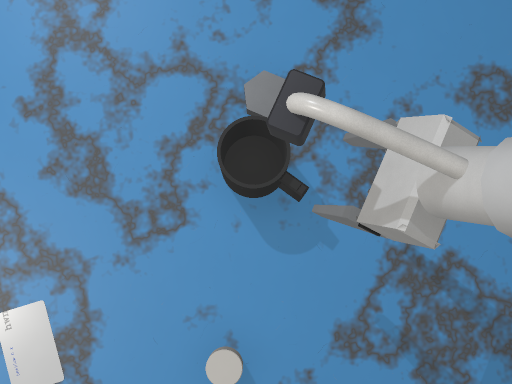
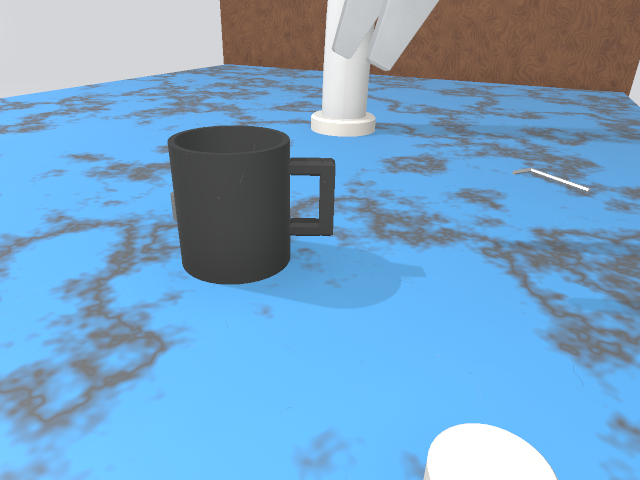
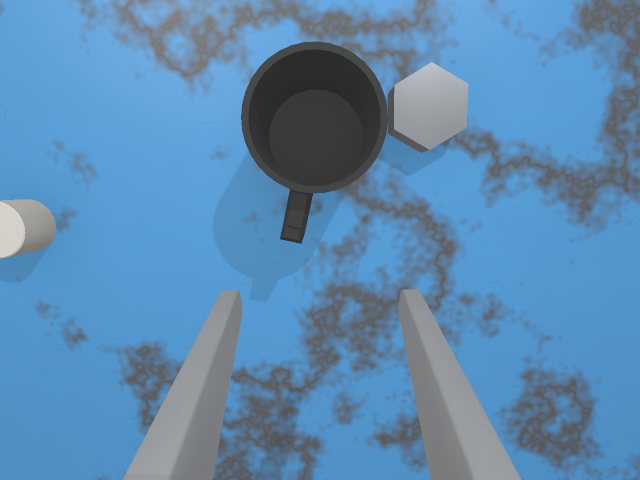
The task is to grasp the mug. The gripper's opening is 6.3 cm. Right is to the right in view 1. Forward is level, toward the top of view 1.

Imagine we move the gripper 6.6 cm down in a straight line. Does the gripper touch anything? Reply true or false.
false
